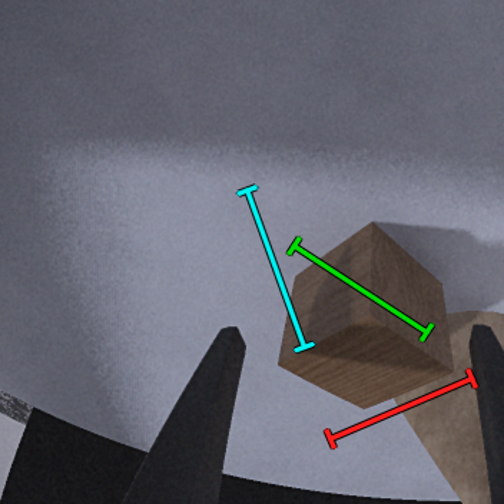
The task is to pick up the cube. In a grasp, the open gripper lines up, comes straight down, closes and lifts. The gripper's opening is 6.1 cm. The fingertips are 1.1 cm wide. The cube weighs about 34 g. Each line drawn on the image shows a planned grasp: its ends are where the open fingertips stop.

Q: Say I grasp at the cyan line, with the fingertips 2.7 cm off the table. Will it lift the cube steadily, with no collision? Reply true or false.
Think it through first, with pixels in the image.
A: Open fingertips: (247, 190) and (304, 347)
Way in: a finger hits the cube at (315, 378).
Answer: false
